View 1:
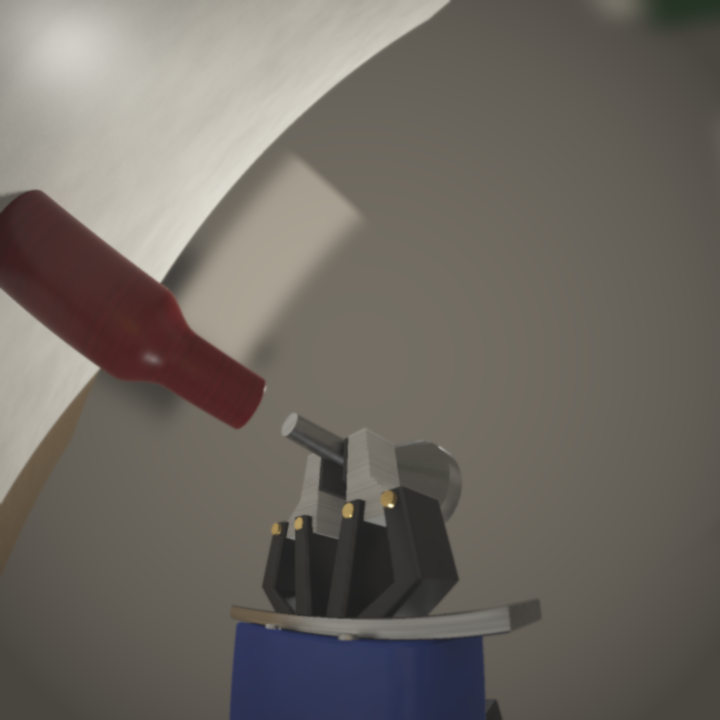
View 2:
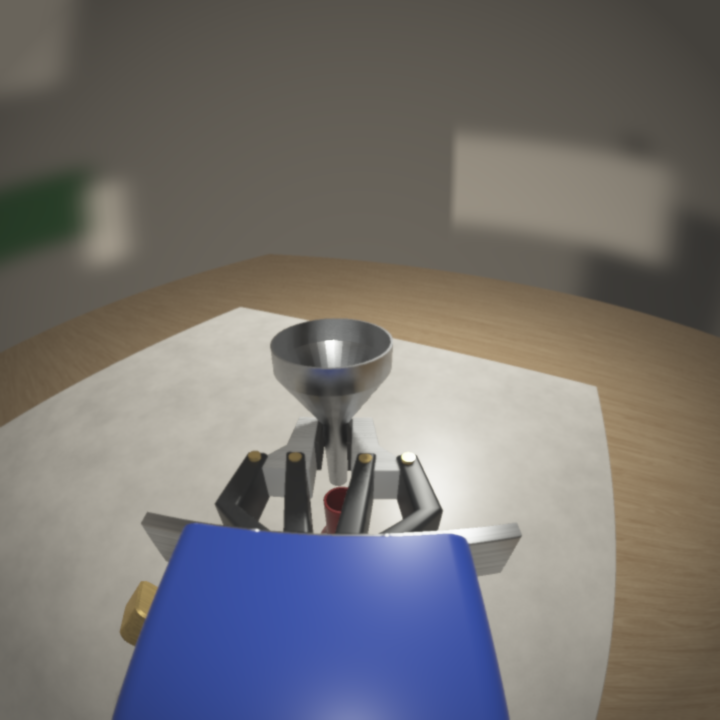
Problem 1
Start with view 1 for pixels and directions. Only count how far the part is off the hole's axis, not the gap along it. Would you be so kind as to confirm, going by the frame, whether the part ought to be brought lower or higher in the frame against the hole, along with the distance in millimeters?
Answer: Lower, 0.8 mm
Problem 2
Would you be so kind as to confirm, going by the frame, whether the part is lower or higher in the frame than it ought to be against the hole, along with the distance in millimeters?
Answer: Higher, 0.8 mm
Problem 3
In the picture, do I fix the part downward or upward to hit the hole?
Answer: Fix it downward in the picture.
